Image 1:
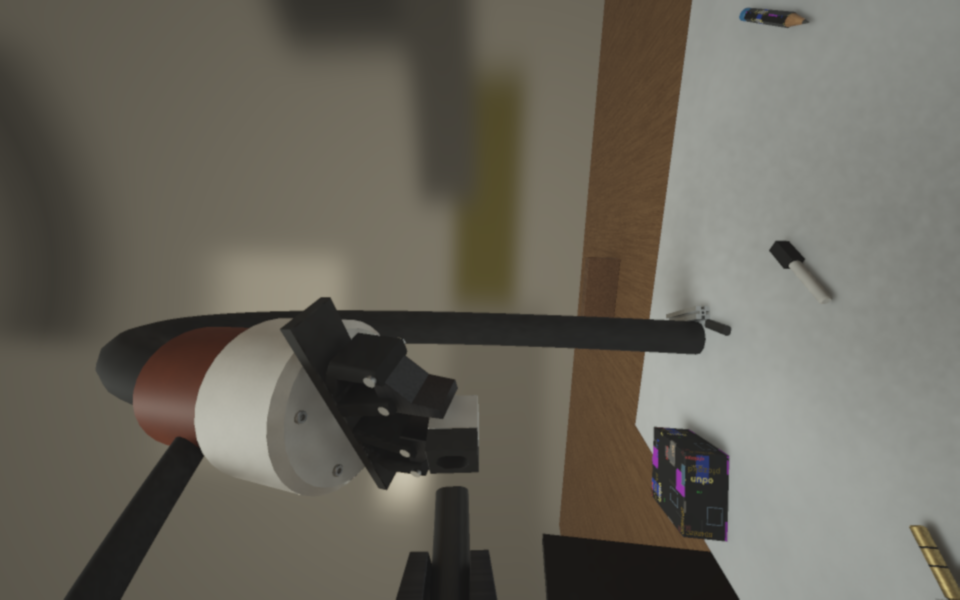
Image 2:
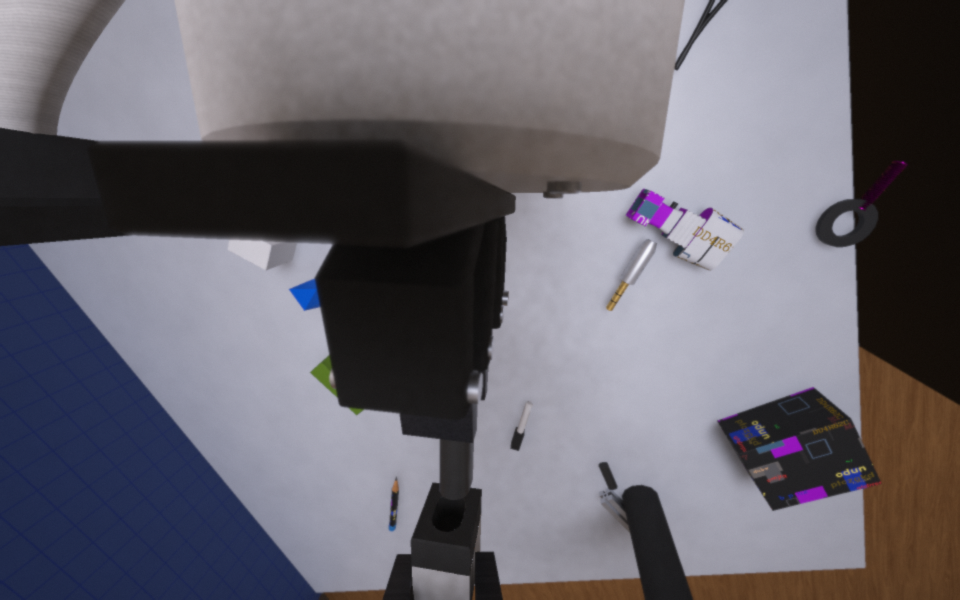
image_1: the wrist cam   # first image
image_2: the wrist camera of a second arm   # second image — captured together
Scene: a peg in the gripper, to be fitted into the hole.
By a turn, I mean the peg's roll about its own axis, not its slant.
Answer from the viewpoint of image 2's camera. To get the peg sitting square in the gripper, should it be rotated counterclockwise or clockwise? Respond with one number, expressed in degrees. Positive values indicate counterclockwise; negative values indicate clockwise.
3

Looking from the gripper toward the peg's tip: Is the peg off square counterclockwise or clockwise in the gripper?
clockwise

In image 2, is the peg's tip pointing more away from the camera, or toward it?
away

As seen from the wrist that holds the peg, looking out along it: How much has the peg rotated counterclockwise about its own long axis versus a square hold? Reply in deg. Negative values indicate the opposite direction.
-3
